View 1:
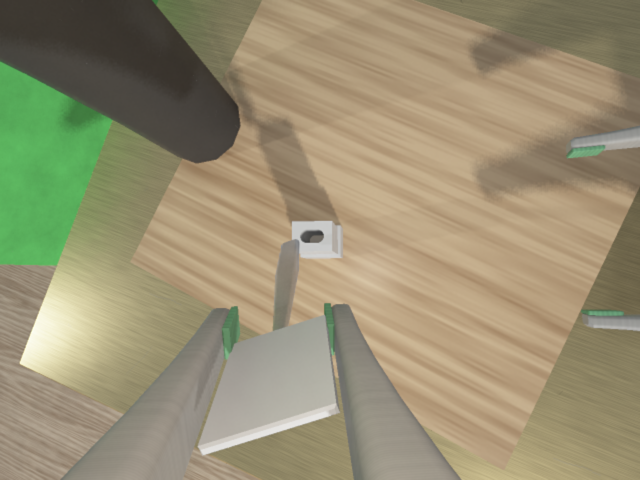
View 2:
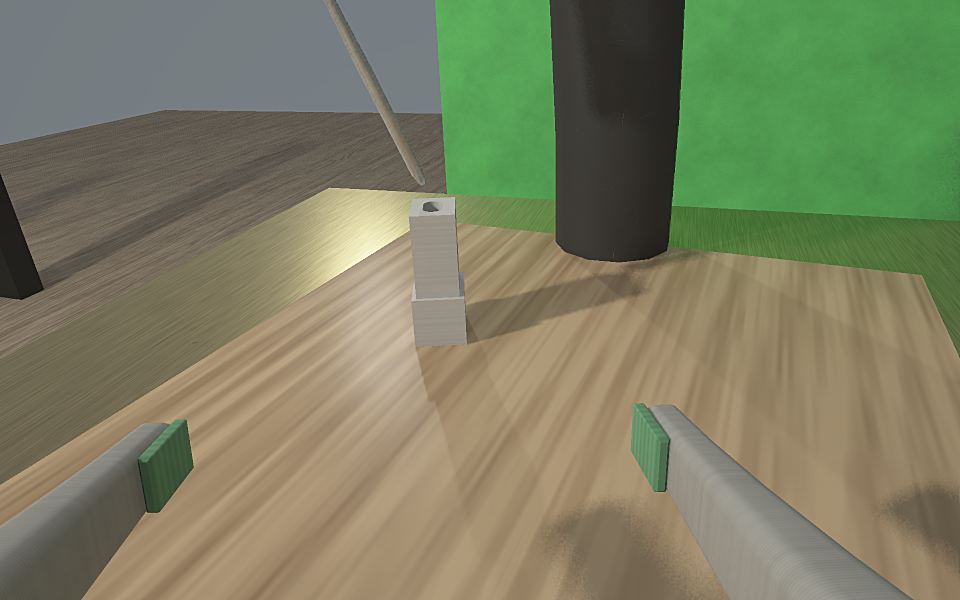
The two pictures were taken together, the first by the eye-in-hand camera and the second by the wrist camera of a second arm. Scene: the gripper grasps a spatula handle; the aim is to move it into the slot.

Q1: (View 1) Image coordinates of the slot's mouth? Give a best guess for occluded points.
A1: (311, 236)

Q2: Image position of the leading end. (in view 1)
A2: (290, 242)

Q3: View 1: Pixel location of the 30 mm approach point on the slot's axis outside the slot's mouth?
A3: (302, 230)

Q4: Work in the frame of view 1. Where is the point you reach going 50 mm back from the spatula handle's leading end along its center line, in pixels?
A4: (287, 272)

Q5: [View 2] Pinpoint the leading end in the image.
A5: (422, 182)

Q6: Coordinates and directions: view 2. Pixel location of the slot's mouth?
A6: (432, 206)

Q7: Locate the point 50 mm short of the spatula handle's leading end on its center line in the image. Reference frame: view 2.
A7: (365, 71)

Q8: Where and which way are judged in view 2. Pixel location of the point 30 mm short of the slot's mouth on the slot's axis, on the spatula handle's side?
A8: (427, 132)

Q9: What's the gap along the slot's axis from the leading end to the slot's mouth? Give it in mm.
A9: 7.2 mm

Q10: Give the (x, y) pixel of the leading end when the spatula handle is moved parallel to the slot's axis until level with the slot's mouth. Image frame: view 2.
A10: (423, 198)

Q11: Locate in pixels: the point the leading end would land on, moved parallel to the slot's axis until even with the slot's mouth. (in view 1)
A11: (293, 243)

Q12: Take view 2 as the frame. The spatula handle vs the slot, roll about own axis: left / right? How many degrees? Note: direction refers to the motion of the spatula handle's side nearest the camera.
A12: Right, 17°

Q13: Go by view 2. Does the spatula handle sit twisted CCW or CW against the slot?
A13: It sits twisted 17° CCW.

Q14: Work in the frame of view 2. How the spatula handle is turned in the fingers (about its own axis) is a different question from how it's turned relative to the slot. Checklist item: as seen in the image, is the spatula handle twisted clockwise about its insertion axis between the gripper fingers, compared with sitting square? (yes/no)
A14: No

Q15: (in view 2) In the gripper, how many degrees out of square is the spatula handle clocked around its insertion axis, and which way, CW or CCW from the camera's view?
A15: 17° CCW

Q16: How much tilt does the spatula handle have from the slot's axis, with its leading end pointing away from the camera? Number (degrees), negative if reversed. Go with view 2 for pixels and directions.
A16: 10

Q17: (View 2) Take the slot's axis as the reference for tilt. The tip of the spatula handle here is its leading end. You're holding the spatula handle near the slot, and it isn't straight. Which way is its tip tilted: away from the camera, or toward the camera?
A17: away

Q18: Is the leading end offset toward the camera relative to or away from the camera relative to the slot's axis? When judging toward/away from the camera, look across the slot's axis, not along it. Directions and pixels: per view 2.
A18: Away

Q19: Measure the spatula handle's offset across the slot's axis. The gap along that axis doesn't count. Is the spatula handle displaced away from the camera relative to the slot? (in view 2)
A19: Yes

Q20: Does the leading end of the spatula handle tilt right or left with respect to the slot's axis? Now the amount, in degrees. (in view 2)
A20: Right, 21°

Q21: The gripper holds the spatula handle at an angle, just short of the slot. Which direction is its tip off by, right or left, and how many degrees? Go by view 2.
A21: Right, 21 degrees

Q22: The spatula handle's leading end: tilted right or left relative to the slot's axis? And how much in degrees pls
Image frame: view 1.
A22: Left, 10°

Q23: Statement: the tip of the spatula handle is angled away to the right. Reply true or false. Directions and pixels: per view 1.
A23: false

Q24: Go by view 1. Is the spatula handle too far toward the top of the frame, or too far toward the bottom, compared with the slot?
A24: Too far toward the bottom

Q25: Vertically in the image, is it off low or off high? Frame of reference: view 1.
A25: Low
